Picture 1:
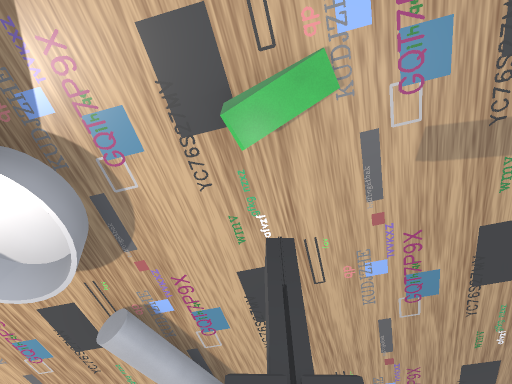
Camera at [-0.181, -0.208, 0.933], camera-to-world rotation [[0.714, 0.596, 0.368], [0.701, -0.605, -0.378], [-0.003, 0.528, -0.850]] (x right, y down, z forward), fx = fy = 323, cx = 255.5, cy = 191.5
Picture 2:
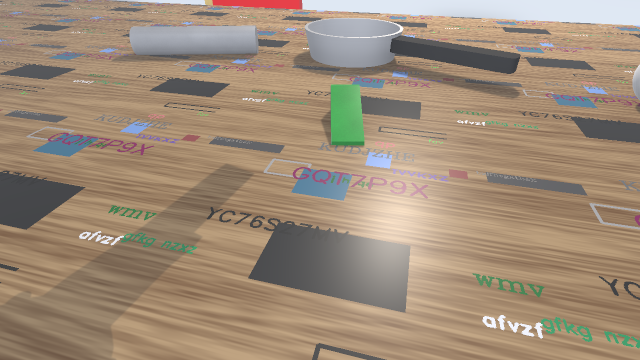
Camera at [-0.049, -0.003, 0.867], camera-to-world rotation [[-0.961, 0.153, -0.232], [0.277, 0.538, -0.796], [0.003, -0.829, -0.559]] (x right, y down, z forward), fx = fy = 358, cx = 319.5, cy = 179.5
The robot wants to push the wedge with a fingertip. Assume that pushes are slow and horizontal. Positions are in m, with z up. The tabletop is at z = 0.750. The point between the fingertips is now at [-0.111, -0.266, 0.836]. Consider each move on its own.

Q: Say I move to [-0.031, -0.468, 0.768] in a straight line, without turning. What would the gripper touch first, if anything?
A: The solid steel rod

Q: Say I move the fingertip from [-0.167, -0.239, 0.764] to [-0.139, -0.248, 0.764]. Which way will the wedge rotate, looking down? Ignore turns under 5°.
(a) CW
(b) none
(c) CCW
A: c

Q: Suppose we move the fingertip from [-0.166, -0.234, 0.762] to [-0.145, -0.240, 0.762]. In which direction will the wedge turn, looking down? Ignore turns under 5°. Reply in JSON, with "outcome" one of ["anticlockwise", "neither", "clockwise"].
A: {"outcome": "neither"}

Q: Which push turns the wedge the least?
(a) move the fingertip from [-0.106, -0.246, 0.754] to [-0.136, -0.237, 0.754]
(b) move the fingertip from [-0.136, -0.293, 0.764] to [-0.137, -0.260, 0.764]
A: (b)
